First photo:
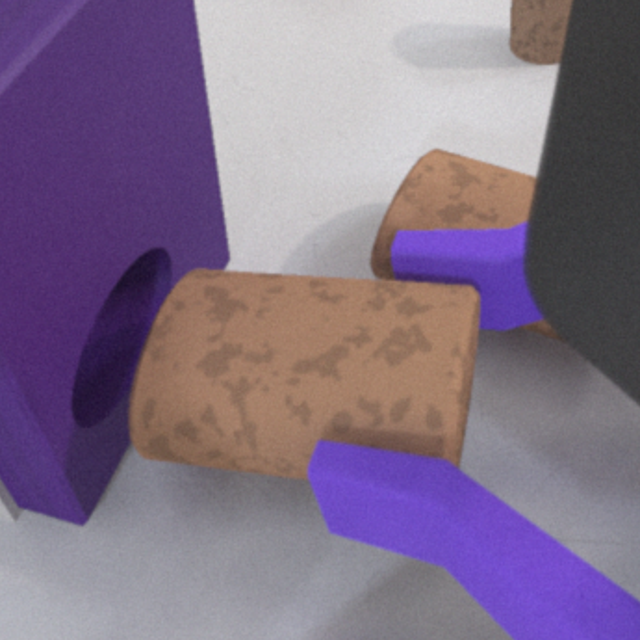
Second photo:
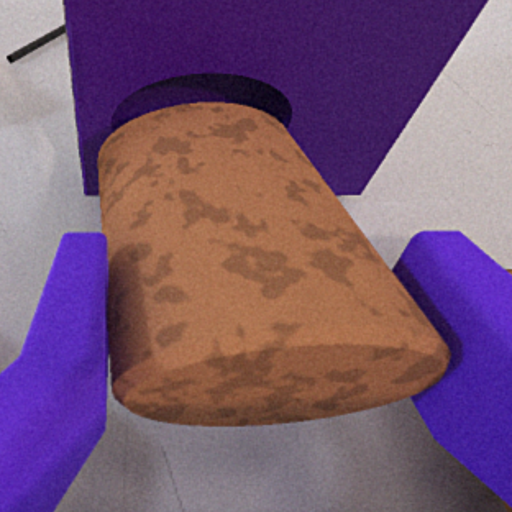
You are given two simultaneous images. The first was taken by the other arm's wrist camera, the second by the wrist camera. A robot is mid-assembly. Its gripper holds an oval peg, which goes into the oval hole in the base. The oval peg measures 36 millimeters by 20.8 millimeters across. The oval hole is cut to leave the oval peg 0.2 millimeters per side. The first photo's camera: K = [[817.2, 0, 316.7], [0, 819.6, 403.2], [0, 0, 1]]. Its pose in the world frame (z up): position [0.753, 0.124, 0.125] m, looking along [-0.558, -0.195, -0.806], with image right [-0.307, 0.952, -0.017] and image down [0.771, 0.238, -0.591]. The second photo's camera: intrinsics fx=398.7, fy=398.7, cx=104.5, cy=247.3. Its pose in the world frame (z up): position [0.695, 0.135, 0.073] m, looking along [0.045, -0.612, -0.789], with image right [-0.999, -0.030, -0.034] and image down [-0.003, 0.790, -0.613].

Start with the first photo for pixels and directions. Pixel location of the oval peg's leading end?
[170, 359]

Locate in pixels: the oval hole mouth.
[126, 334]

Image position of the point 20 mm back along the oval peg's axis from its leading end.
[288, 370]

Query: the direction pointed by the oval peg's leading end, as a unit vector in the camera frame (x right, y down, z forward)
[-0.96, -0.10, 0.25]

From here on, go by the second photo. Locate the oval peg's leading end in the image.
[191, 152]

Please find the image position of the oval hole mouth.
[200, 122]

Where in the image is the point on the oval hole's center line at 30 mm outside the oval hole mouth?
[222, 236]

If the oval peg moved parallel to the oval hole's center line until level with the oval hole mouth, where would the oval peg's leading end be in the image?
[187, 124]

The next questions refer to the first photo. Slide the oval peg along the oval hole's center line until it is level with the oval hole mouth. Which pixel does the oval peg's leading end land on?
[119, 346]

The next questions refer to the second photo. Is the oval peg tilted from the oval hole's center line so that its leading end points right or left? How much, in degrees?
6° left

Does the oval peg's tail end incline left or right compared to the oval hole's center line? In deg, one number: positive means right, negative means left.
6

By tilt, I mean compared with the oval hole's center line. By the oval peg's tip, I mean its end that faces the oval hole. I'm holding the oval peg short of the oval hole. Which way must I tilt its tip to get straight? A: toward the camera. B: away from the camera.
A

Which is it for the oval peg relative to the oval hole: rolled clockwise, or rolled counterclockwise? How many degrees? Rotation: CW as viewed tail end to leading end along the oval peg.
0°

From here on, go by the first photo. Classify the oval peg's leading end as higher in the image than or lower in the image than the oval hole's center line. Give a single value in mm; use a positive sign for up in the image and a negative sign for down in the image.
-2.2

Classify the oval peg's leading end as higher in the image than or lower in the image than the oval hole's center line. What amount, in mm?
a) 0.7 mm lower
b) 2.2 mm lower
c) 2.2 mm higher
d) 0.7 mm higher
b
